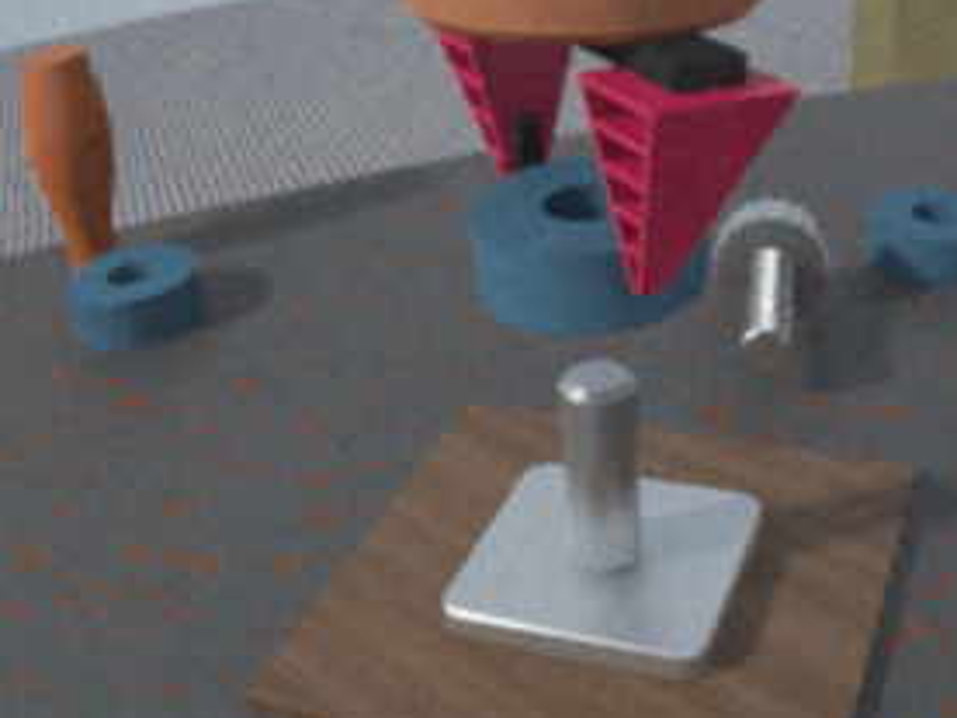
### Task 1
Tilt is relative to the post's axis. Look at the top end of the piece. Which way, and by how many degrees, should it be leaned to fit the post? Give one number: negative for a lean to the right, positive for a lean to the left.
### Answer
-3.1°
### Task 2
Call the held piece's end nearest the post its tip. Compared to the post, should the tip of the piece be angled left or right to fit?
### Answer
Left.
